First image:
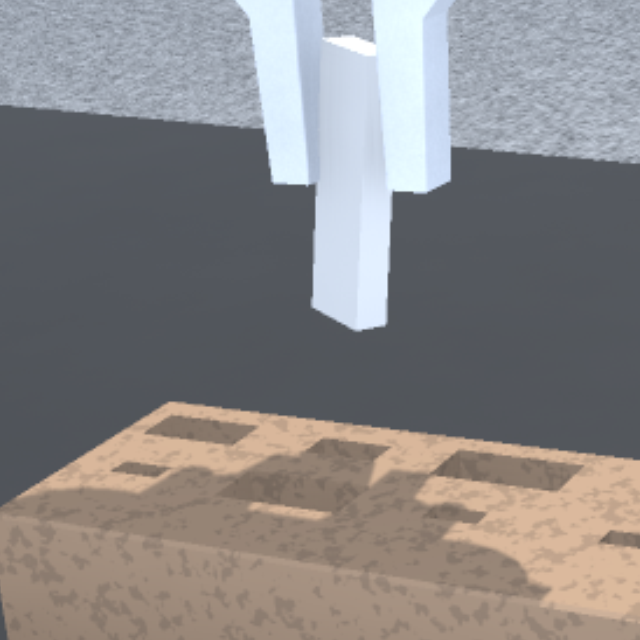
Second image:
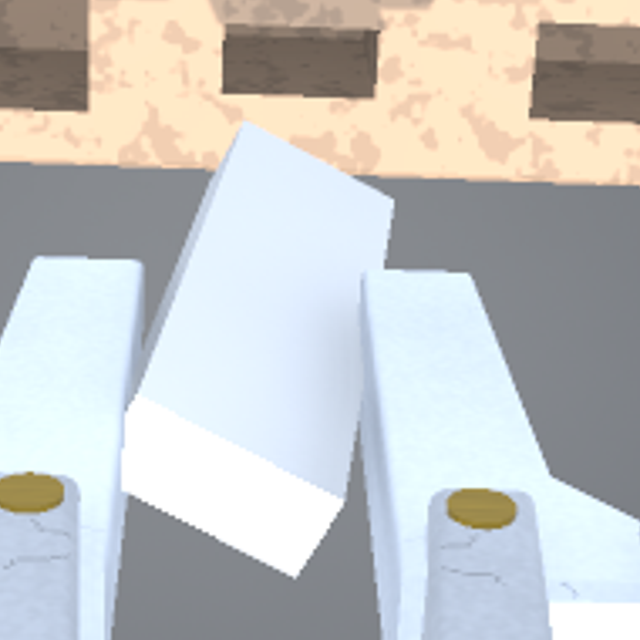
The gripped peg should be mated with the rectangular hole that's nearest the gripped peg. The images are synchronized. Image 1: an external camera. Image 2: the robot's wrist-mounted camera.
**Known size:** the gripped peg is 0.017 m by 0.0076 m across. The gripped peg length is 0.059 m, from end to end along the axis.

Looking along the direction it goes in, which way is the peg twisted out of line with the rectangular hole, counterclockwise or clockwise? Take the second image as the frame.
It's twisted 25.2° clockwise out of line.
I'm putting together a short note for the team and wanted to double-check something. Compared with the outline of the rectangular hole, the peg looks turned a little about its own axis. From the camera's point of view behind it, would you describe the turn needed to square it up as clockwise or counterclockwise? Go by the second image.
Counterclockwise
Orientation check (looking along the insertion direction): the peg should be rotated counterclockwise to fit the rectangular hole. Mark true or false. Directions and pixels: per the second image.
True
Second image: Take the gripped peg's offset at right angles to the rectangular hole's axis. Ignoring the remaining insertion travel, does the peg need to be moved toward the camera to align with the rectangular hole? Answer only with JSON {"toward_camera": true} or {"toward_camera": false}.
{"toward_camera": true}
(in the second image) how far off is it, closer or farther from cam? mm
farther, 5.5 mm
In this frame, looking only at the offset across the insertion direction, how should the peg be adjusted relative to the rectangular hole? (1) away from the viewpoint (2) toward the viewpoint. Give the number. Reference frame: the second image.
2
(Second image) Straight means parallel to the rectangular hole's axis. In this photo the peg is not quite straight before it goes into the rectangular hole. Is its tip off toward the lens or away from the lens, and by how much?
Toward the lens, 2.2°
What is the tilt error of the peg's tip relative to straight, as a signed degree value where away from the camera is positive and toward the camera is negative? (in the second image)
-2.2°
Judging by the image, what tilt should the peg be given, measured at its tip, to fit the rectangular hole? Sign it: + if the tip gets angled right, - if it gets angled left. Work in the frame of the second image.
-7.6°
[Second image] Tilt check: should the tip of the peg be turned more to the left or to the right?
left
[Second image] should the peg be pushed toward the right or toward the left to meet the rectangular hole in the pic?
toward the right
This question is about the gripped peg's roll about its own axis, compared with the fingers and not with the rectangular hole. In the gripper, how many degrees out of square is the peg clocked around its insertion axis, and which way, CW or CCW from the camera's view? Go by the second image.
25.0° CW
